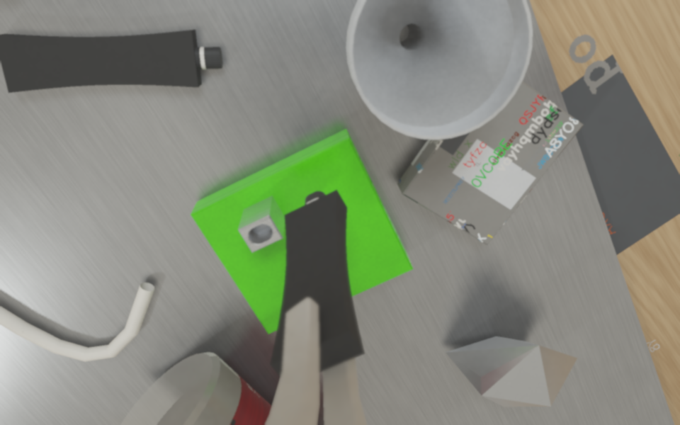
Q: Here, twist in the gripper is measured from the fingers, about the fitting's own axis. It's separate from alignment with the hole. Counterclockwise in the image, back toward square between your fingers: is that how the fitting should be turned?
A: Yes
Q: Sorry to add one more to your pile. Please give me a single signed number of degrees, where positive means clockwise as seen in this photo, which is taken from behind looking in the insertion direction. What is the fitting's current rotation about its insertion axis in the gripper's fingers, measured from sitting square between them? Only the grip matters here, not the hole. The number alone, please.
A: 13
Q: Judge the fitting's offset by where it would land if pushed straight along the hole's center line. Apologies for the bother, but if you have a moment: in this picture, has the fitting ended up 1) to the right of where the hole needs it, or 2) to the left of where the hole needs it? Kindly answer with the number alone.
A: 1
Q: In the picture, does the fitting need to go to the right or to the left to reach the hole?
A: It needs to go to the left.
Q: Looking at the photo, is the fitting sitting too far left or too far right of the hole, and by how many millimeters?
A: Too far right, 16.4 mm
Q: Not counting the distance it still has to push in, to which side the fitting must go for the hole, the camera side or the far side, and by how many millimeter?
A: To the far side, 13.8 mm.
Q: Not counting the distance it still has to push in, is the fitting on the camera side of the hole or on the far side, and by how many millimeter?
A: On the camera side, 13.8 mm.
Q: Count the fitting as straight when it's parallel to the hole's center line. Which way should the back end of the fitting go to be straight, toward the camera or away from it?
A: Toward the camera, by 7°.
